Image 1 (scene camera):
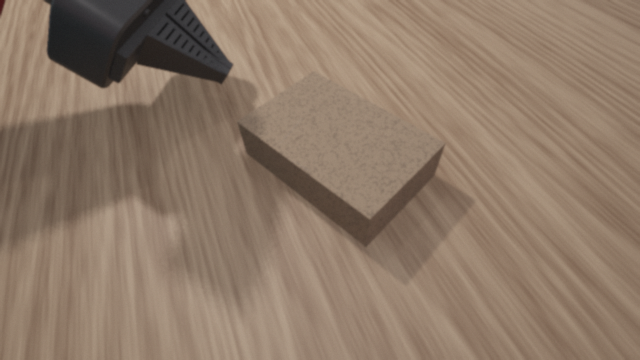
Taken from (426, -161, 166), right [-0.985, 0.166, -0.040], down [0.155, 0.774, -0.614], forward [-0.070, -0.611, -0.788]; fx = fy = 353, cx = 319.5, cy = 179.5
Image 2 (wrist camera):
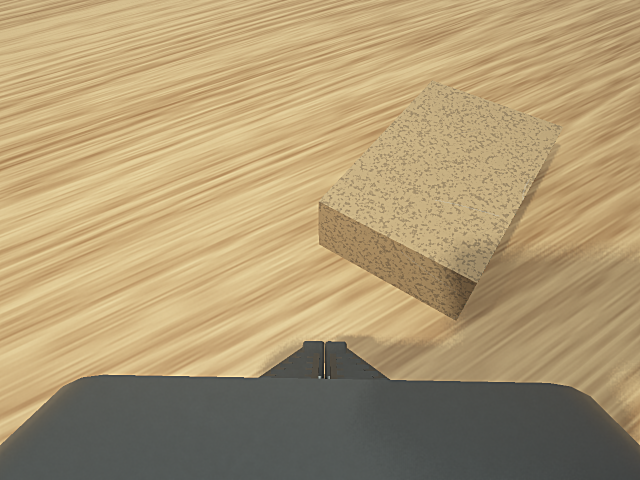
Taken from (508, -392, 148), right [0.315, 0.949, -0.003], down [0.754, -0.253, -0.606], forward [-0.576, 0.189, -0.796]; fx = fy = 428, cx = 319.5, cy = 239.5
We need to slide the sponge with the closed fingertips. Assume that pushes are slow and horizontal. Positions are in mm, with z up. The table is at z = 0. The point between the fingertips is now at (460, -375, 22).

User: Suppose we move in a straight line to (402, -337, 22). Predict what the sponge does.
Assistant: It slides, and turns clockwise by about 10° (seen from above).

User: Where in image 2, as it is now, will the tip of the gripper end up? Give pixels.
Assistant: (367, 197)

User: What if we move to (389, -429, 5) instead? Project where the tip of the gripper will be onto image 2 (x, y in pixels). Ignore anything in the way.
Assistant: (143, 255)

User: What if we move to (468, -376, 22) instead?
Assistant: (331, 382)
